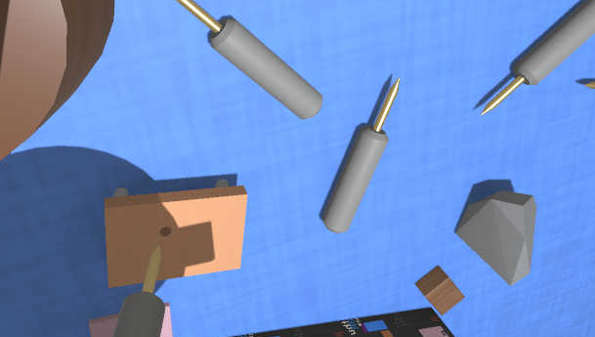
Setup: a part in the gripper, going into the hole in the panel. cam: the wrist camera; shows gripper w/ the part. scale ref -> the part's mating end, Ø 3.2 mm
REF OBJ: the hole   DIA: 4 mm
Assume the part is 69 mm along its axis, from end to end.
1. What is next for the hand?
Swing the part's rear end 15 deg to the right, pivoting on its leading end. Shift the part 2.9 mm to the right and 3.8 mm further from the camera. Then guide it straight in.
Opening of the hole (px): [165, 231]
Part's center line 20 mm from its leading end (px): [146, 296]
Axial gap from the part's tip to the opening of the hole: 10.4 mm
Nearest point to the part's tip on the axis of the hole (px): [169, 252]
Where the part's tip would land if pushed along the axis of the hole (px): [155, 224]
